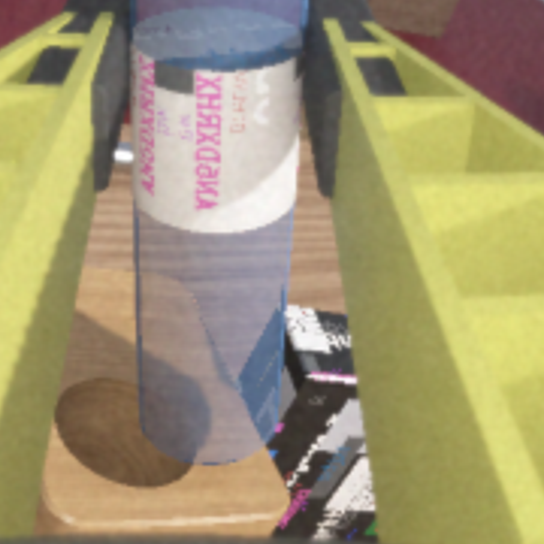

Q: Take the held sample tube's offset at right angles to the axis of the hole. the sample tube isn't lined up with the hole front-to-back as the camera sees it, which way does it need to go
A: forward, toward the camera

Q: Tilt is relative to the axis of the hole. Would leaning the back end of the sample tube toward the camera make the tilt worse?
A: Yes

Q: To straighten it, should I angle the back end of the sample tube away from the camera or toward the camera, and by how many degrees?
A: Away from the camera, 6 degrees

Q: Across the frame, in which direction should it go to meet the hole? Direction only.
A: left

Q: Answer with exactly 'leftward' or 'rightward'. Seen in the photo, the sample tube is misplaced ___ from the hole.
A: rightward

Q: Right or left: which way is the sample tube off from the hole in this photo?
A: It's off to the right.

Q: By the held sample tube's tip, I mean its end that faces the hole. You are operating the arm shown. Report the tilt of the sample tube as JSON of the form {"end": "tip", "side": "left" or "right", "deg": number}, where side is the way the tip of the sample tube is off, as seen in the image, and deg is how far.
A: {"end": "tip", "side": "right", "deg": 19}

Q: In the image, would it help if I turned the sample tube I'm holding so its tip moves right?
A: No

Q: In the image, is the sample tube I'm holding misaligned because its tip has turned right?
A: Yes
